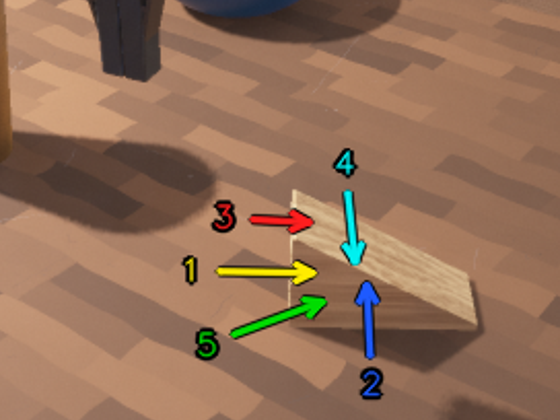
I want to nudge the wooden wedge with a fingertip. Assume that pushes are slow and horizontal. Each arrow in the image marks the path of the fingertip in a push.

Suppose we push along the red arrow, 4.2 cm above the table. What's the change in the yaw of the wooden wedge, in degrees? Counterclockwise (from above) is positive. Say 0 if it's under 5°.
0

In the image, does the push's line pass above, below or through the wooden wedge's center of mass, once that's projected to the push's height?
Through it

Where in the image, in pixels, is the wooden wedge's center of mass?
(356, 273)

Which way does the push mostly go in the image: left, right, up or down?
right

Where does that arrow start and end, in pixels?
From (253, 219) to (308, 222)
